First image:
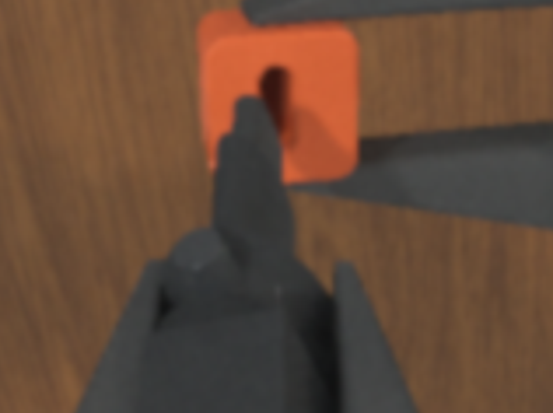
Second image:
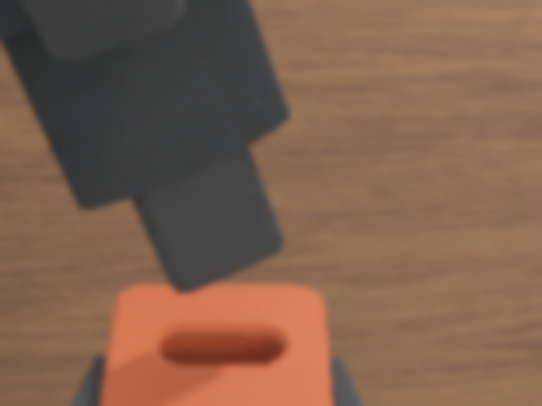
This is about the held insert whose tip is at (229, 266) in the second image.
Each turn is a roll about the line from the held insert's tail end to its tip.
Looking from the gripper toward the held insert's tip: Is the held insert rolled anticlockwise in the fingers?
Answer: Yes

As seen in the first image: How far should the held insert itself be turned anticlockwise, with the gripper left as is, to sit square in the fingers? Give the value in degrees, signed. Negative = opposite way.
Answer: -18

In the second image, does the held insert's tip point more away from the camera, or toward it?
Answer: Away

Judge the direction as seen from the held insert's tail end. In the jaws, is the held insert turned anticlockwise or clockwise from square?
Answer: Anticlockwise
